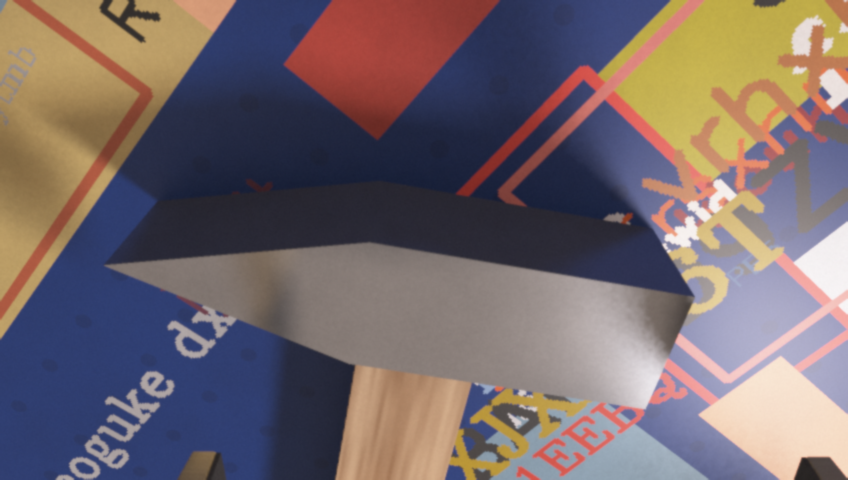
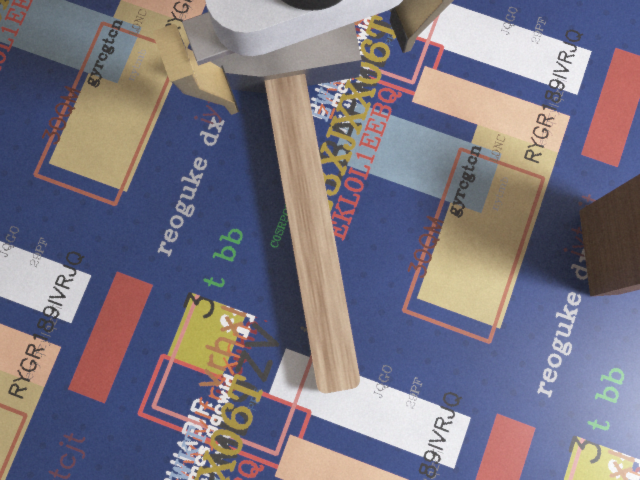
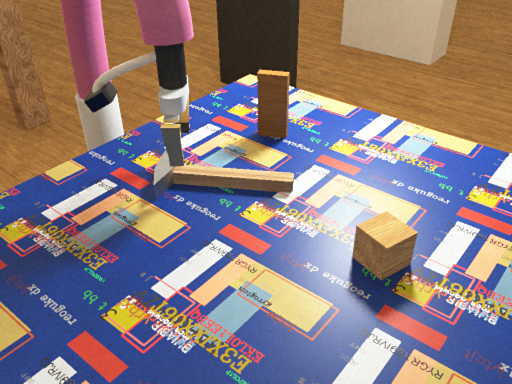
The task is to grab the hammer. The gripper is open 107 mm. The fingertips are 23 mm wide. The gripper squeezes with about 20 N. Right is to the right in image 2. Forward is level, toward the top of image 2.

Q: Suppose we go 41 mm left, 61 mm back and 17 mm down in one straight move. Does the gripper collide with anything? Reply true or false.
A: false
